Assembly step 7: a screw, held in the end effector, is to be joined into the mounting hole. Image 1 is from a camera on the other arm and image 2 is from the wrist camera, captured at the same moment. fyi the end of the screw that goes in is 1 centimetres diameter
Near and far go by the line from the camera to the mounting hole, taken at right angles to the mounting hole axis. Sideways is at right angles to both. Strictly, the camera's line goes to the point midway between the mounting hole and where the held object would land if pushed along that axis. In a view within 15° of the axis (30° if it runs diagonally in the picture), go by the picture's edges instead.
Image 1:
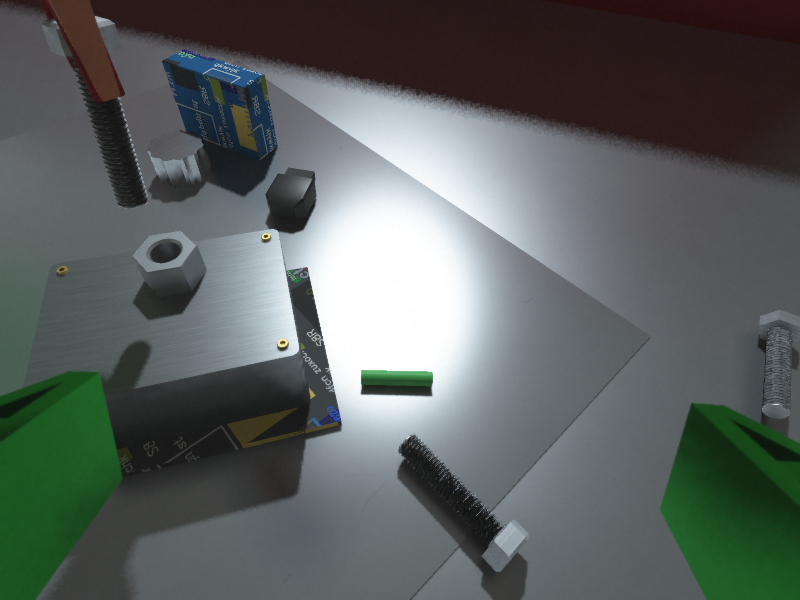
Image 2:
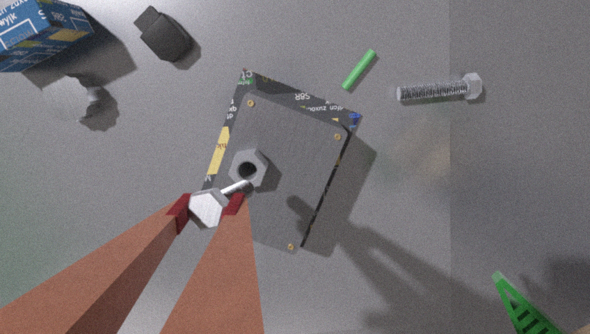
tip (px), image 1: (133, 202)
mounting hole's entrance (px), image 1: (164, 250)
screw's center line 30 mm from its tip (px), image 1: (106, 112)
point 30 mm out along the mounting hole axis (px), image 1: (134, 188)
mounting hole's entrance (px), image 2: (247, 171)
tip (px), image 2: (246, 188)
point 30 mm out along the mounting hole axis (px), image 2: (240, 186)
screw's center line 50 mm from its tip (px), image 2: (209, 208)
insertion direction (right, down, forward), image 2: [0.01, -0.26, 0.97]
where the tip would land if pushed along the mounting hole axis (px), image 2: (251, 175)
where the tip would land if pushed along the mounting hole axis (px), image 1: (160, 256)

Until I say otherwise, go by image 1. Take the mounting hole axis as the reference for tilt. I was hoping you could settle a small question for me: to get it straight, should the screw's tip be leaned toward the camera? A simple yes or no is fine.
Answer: No

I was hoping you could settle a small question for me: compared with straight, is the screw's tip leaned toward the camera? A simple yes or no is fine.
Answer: Yes

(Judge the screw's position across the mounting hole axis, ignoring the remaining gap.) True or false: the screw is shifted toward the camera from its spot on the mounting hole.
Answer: True

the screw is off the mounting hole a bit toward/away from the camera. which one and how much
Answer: toward, 2.5 mm

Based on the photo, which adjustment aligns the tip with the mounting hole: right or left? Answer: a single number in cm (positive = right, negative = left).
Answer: 0.23

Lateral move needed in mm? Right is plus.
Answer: 2.3 mm
